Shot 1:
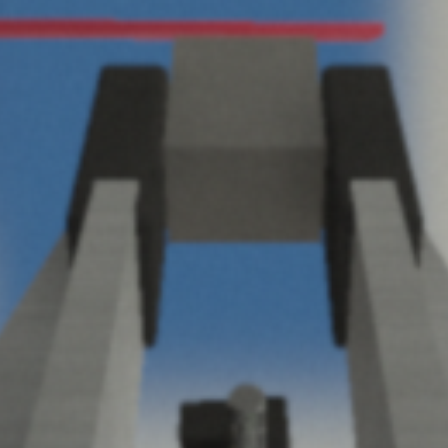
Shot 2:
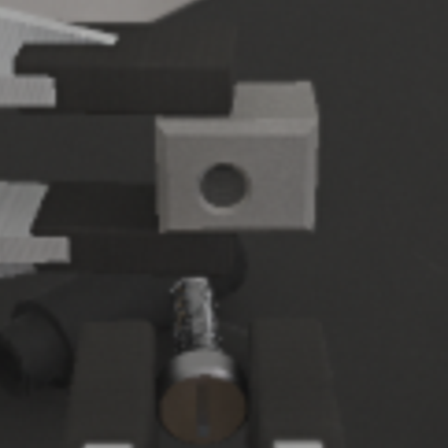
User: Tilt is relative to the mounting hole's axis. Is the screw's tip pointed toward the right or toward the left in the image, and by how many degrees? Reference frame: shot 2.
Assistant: Toward the left, 3°
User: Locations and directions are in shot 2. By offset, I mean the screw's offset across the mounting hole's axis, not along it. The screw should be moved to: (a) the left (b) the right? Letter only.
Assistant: b
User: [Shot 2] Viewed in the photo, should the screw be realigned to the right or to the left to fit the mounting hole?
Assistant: Right
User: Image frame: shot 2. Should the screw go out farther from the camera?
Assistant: Yes
